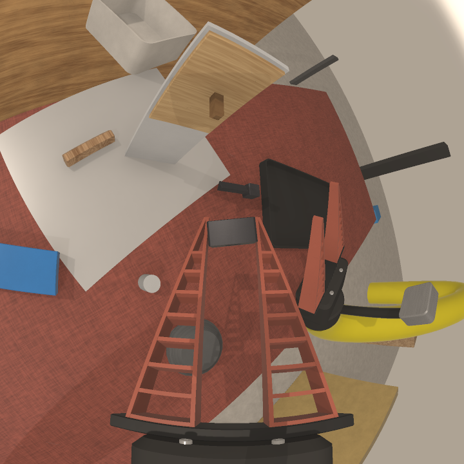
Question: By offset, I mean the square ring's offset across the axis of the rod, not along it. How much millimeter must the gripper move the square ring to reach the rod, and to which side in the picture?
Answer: 6.9 mm to the left

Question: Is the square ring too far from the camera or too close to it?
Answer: Too close to the camera, by 2.4 mm.

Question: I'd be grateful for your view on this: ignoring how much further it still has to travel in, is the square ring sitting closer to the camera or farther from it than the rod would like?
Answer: closer

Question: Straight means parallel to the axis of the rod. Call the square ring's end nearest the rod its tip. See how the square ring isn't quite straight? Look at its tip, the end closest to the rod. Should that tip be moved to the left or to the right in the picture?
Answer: Right

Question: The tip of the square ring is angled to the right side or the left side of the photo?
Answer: It is angled to the left side.
